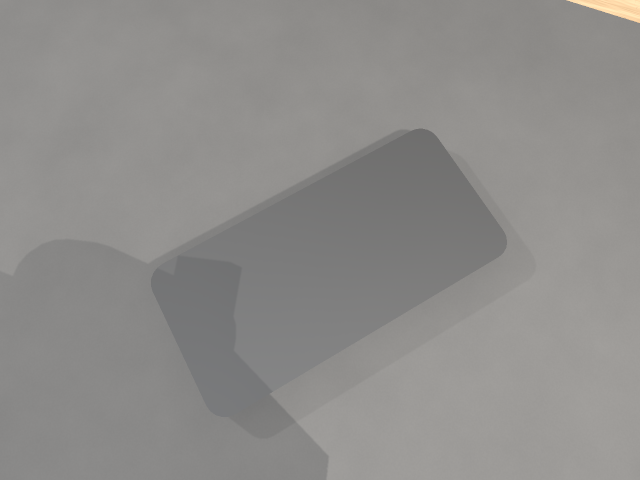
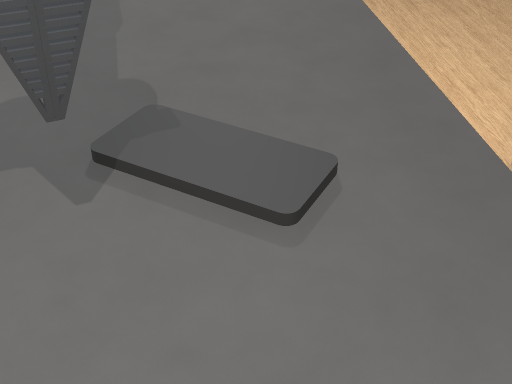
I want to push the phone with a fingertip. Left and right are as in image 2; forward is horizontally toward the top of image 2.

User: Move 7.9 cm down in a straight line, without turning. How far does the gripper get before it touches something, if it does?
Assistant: All the way
